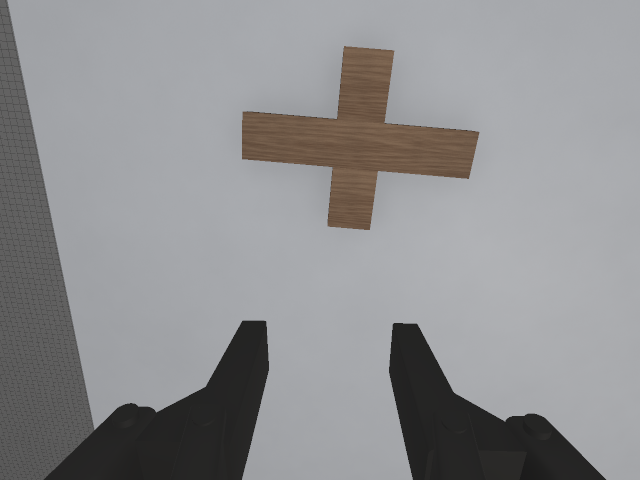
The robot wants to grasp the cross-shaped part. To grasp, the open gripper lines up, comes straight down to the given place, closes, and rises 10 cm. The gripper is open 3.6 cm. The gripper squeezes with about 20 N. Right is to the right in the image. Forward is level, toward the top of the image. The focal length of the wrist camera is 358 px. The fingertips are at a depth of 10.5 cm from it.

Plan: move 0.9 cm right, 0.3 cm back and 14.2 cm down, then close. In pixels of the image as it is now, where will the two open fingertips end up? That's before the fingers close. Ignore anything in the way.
(316, 217) and (370, 218)

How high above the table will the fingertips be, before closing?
0.7 cm

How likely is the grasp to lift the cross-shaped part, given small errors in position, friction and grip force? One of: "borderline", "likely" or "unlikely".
borderline

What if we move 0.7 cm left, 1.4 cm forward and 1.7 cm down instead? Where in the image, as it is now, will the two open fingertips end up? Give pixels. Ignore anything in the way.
(254, 276) and (364, 277)

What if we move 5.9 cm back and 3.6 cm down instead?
(288, 406) and (369, 408)

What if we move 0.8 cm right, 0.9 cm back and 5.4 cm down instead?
(307, 287) and (388, 288)
